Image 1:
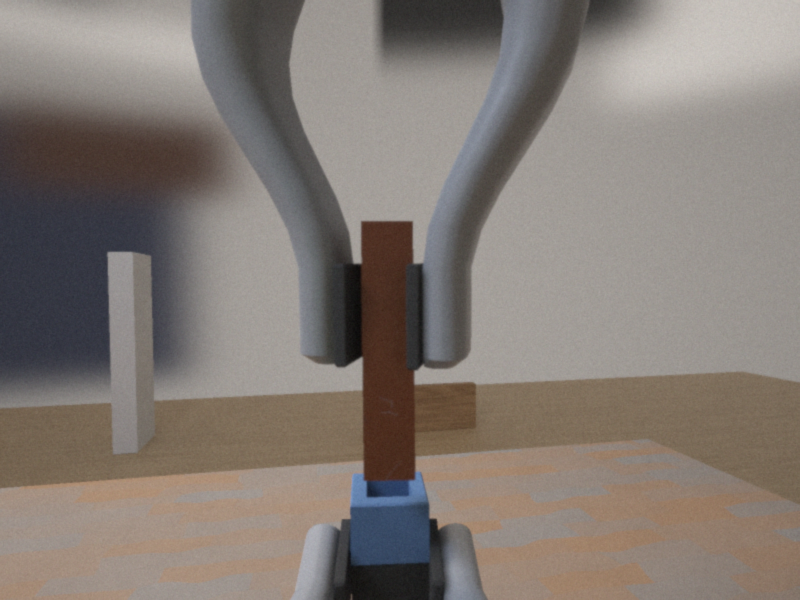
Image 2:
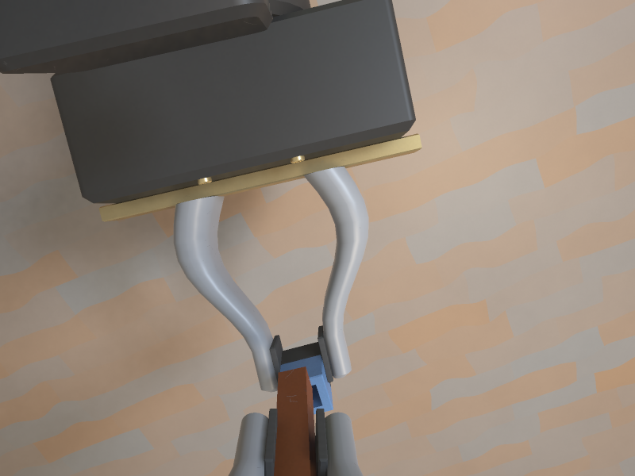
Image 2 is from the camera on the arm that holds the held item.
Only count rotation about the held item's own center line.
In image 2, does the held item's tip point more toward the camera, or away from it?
Away

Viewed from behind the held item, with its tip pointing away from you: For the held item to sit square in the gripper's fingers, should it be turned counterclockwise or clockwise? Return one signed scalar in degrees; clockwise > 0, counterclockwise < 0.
14.7
